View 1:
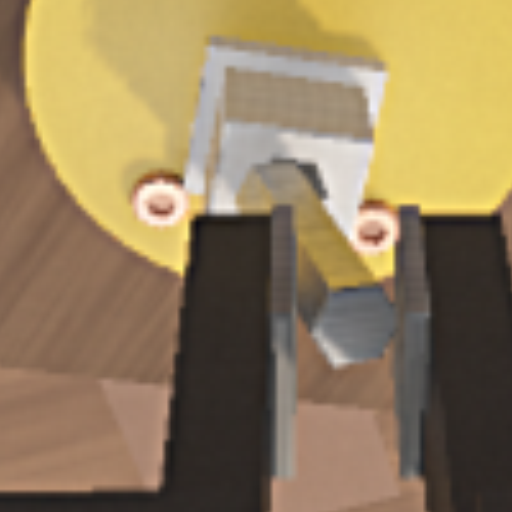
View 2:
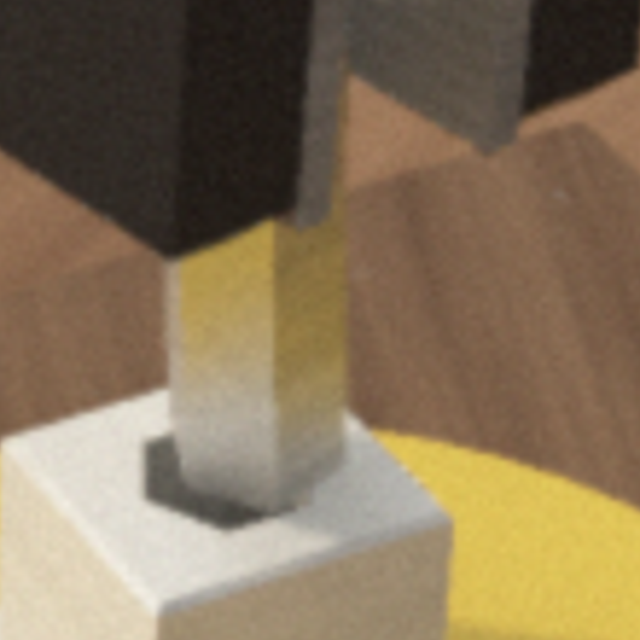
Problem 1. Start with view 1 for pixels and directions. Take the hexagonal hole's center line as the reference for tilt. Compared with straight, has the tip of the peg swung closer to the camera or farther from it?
farther
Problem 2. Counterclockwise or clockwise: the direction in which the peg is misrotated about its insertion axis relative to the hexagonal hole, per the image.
counterclockwise
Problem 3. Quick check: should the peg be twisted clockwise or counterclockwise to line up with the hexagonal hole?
clockwise
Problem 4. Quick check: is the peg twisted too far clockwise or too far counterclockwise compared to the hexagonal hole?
counterclockwise
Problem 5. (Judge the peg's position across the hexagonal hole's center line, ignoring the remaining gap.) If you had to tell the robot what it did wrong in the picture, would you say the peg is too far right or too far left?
I'd say it's too far left.
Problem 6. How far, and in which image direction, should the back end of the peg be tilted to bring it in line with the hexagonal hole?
13° to the left
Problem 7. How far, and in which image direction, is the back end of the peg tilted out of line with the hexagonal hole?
13° to the right
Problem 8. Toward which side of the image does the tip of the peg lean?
Left
